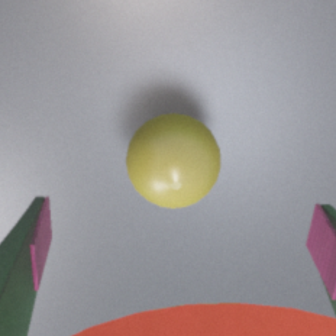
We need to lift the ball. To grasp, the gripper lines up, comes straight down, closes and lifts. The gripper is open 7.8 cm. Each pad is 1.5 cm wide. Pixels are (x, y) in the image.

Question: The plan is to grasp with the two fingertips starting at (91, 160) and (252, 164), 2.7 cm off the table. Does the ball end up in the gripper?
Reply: Yes
